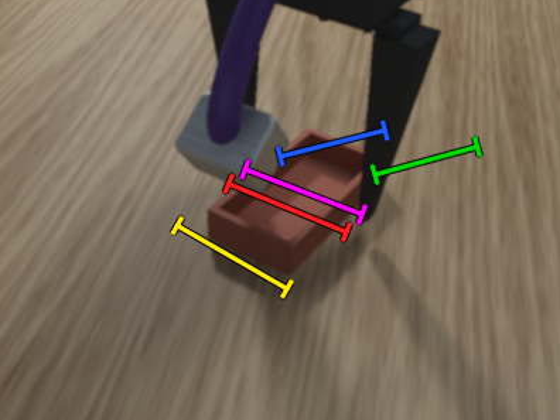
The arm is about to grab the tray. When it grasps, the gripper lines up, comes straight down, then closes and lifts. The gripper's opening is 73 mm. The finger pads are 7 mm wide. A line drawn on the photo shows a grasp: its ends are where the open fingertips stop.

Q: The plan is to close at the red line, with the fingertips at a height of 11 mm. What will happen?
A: It's held firmly, and lifts cleanly.
